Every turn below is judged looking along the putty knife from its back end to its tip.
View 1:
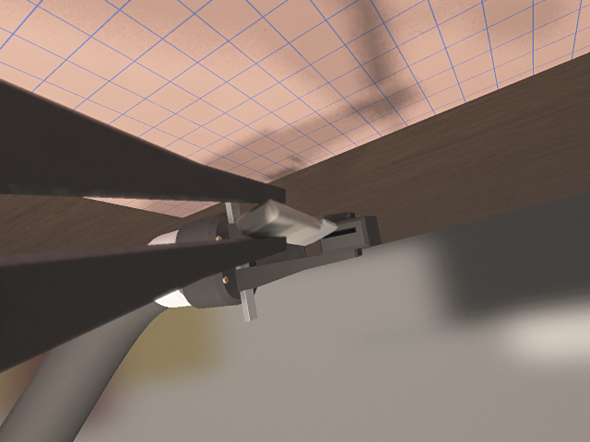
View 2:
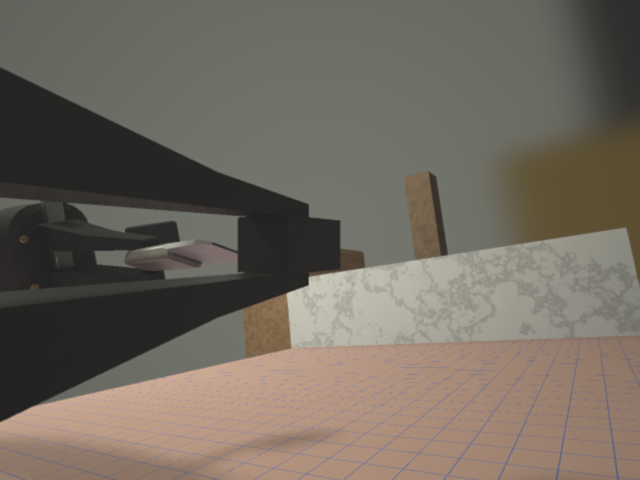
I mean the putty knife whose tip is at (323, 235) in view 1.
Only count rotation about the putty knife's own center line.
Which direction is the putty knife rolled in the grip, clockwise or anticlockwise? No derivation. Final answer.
anticlockwise
